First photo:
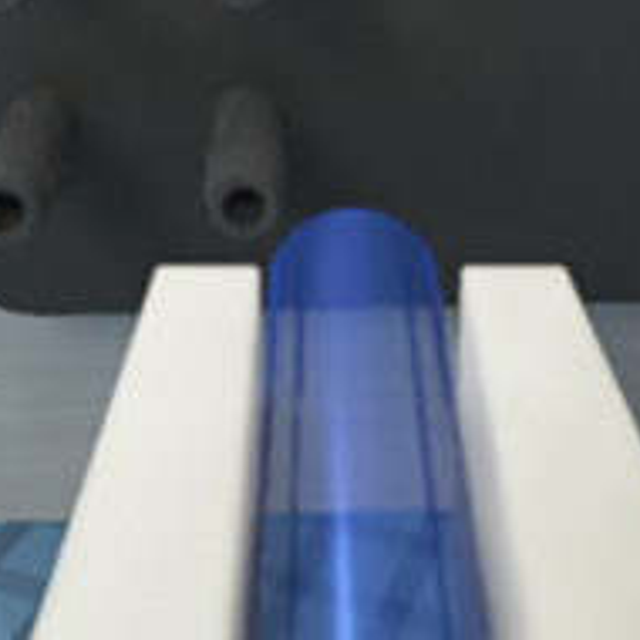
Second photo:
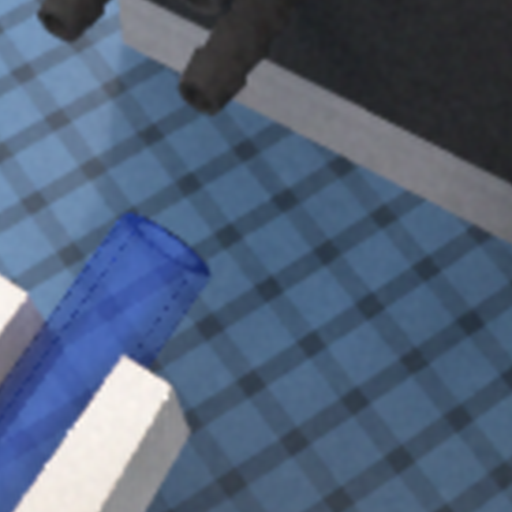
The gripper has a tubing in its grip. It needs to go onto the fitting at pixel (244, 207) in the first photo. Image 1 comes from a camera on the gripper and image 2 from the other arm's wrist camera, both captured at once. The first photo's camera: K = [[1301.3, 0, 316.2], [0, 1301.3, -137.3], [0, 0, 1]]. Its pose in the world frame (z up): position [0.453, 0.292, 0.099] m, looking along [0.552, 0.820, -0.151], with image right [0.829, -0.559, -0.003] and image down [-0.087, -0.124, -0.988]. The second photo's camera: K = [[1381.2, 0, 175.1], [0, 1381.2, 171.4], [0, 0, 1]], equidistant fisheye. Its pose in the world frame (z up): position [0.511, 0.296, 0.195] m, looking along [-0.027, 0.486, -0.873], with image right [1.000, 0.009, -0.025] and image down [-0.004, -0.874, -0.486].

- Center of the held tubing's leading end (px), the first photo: (352, 280)
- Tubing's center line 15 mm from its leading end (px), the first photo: (359, 420)
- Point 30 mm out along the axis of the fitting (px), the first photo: (237, 393)
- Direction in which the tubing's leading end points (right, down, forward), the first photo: [0.00, -0.27, 0.96]
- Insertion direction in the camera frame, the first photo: [-0.04, -0.15, 0.99]
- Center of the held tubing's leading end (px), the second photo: (167, 244)
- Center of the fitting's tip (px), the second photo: (198, 98)
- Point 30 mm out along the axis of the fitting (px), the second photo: (60, 288)
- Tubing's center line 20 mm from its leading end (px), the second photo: (66, 387)
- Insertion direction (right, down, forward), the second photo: [0.53, -0.75, 0.40]
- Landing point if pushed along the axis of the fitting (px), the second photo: (256, 116)
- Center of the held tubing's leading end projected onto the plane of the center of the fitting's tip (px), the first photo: (337, 175)
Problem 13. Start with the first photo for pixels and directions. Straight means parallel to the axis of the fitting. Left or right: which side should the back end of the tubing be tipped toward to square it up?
Right
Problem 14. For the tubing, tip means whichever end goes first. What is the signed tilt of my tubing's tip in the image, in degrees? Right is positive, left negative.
3°
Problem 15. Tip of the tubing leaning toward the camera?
Yes
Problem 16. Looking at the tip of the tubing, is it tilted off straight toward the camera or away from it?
Toward
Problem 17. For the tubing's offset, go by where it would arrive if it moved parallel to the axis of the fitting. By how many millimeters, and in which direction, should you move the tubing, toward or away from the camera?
2.4 mm away from the camera
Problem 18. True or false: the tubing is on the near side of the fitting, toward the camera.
True
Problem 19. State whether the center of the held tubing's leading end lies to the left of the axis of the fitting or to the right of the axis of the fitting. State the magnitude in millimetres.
8.4 mm right
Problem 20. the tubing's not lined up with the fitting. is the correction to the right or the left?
to the left
